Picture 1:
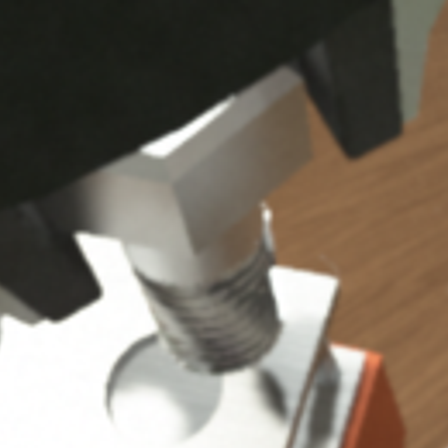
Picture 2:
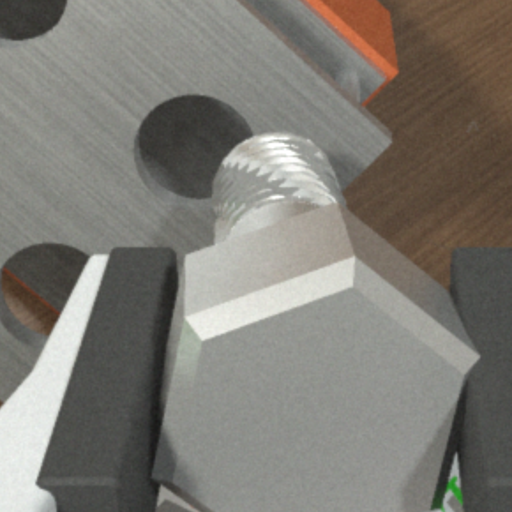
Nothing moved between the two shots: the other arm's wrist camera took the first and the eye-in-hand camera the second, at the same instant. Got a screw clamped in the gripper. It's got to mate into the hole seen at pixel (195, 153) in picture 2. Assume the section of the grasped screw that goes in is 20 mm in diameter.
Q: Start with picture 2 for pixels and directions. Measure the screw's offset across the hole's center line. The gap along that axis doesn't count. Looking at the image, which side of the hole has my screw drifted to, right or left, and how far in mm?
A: Right, 14 mm
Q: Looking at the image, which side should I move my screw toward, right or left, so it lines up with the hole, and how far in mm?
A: Left, 14 mm
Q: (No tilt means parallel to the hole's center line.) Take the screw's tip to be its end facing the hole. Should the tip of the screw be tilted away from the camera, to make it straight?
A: No
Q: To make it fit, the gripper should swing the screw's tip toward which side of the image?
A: Right
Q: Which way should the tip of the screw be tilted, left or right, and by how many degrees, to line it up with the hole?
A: Right, 7.1 degrees
